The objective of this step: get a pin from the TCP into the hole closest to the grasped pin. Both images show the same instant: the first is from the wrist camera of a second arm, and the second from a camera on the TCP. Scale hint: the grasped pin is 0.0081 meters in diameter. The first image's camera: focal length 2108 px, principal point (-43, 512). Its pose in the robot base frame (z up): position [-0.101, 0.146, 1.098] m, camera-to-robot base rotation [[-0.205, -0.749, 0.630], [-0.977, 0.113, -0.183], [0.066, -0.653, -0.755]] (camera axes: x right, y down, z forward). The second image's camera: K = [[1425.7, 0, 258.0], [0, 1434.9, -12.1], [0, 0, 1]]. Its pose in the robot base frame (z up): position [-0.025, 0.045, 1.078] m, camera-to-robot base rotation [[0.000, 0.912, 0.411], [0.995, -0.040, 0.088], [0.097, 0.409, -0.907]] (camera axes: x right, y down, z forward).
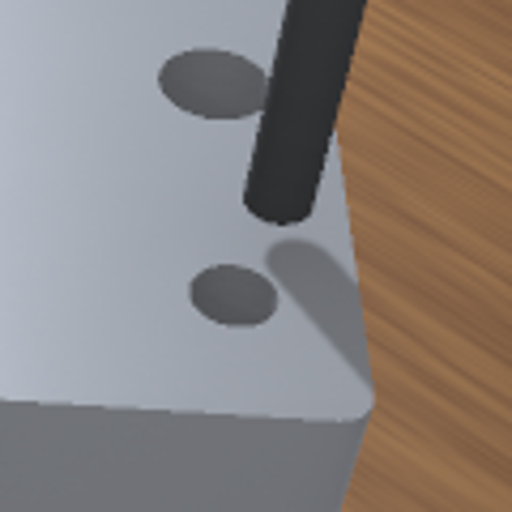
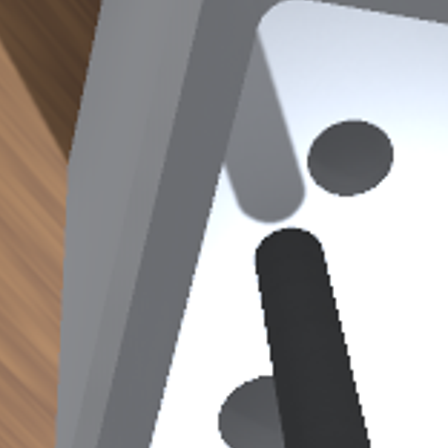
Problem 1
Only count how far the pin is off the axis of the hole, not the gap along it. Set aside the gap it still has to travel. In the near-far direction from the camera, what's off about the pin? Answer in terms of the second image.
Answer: It's too far from the camera.
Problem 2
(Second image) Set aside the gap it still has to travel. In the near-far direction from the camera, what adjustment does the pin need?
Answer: Move it nearer the camera.
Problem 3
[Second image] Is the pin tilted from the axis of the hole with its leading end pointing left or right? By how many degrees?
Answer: 0 deg
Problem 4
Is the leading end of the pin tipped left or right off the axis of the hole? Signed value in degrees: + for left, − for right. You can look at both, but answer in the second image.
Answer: 0
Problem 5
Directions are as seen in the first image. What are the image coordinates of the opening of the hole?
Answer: (233, 295)
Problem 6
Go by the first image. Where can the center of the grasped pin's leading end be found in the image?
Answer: (277, 203)
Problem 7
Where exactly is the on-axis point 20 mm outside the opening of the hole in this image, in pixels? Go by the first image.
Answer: (265, 156)
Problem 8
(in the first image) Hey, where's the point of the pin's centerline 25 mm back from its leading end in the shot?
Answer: (321, 25)
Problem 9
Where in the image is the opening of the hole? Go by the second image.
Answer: (350, 158)
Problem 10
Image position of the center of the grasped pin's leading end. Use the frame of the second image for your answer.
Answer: (288, 255)
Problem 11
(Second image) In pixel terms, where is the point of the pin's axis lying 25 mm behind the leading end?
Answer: (318, 399)
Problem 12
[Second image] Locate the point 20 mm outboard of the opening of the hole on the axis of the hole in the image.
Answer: (380, 259)
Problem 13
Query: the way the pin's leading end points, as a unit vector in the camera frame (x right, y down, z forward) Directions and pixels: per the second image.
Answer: [-0.10, -0.40, 0.91]
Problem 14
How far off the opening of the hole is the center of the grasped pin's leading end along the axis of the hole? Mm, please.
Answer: 4.1 mm
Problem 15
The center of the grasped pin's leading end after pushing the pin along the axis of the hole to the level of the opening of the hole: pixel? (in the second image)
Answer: (284, 235)
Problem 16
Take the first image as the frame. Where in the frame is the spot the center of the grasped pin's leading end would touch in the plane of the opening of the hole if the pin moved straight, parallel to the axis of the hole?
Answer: (271, 230)
